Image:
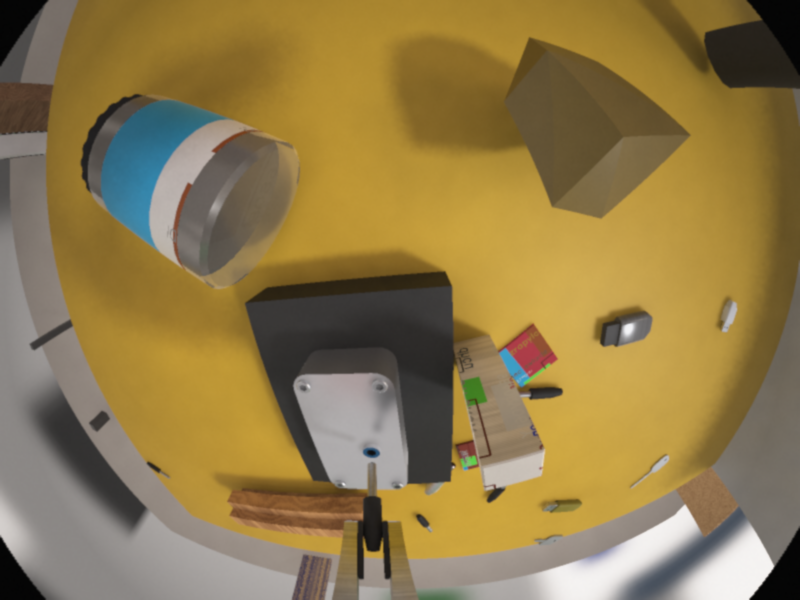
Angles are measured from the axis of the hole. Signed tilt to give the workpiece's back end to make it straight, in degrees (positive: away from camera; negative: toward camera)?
-4.5°
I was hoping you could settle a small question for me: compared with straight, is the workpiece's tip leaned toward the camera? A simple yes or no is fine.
Yes
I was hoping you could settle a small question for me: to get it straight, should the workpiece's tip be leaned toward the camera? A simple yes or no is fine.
No
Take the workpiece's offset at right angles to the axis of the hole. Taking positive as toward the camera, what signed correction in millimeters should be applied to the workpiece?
-3 mm
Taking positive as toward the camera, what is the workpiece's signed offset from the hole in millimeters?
+3 mm
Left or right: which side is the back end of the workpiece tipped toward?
Right
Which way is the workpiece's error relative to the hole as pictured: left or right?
Right
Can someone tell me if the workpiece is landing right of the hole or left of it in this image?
It's landing right of it.
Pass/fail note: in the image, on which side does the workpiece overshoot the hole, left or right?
Right
